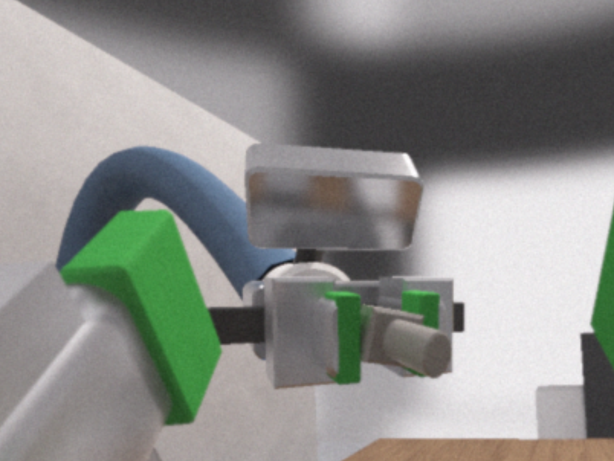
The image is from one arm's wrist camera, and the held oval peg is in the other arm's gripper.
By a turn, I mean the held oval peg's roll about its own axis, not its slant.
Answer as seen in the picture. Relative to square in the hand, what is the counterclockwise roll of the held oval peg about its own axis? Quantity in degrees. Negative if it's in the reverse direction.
-11
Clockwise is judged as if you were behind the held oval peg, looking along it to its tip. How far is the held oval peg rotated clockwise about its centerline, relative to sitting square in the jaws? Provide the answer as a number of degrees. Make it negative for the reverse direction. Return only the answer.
-11
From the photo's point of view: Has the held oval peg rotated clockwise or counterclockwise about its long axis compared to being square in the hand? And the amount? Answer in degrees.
clockwise, 11°
